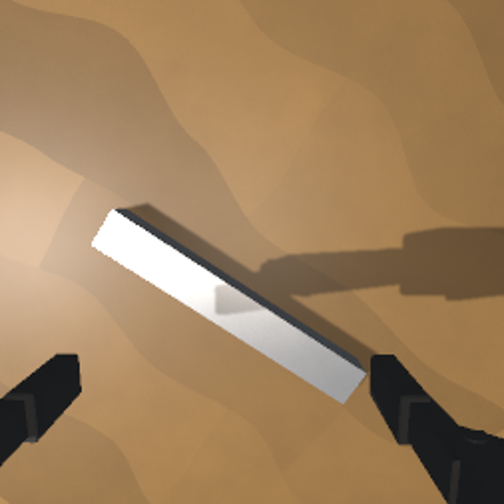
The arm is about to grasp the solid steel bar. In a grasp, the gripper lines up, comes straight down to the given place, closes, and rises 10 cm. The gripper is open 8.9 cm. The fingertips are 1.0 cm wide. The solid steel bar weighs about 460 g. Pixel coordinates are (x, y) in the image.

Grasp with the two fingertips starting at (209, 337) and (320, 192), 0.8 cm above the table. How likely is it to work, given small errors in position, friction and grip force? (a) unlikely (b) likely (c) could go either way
b
